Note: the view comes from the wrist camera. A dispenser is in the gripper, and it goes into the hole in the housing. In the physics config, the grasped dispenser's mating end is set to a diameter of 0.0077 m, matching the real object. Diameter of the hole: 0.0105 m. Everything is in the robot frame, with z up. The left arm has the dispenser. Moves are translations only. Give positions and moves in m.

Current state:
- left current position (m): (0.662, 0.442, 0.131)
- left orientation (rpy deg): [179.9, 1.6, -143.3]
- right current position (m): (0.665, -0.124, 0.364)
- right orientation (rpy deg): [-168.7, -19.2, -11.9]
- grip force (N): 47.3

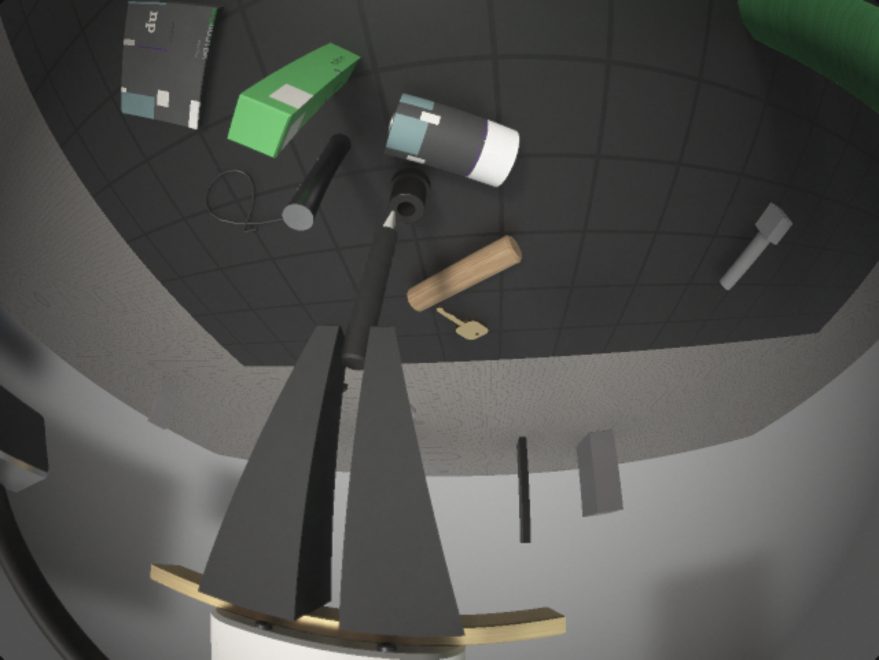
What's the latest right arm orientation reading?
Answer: [-168.7, -19.2, -11.9]

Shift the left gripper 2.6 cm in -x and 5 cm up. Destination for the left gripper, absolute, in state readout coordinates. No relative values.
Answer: (0.636, 0.442, 0.181)

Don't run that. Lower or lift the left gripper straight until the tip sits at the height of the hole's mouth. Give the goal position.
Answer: (0.662, 0.442, 0.122)
